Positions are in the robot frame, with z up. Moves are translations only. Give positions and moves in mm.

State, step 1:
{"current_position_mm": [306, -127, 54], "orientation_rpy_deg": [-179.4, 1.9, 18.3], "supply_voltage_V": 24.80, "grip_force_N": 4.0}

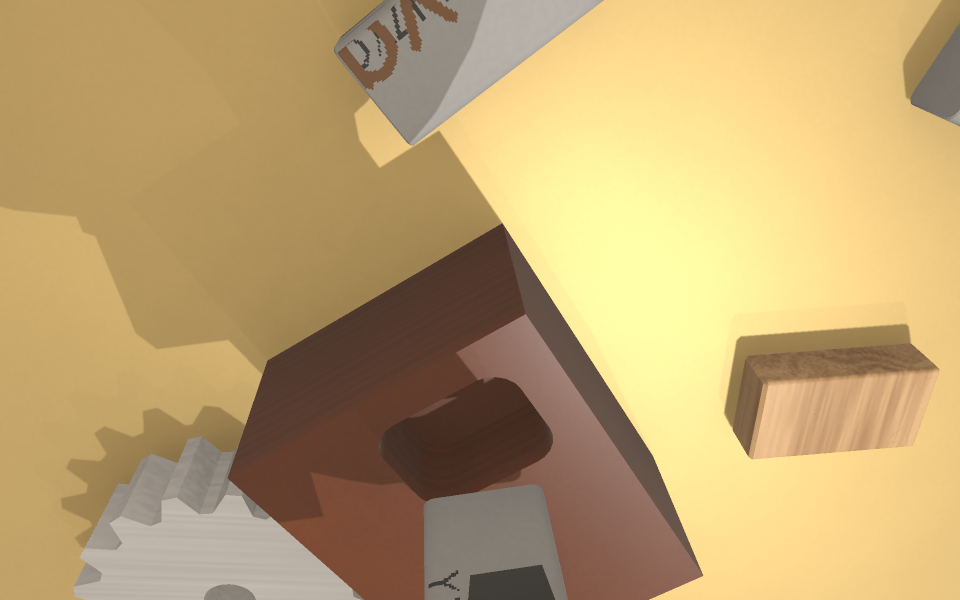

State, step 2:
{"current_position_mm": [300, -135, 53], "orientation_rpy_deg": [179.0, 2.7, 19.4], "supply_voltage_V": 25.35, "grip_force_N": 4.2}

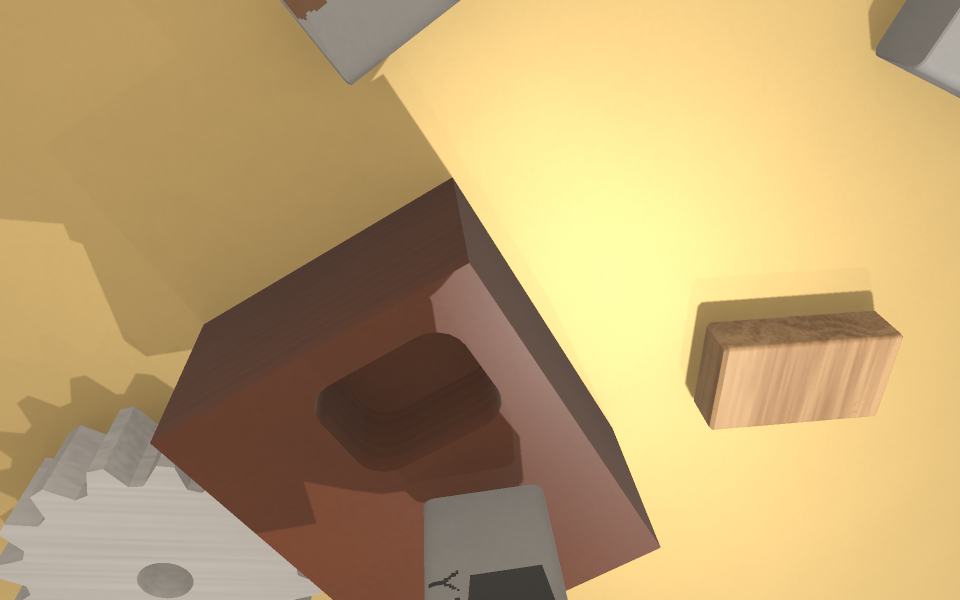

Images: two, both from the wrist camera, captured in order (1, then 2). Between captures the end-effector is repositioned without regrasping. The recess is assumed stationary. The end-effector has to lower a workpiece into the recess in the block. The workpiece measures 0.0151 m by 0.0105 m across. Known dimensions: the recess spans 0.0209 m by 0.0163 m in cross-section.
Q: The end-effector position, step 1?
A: [306, -127, 54]
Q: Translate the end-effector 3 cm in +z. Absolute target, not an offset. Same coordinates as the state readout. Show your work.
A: Now at [300, -135, 53]
Move by [0, 0, 30]
x: 300 + 0 = 300
y: -135 + 0 = -135
z: 53 + 30 = 83
Final answer: [300, -135, 83]
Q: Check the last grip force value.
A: 4.2 N
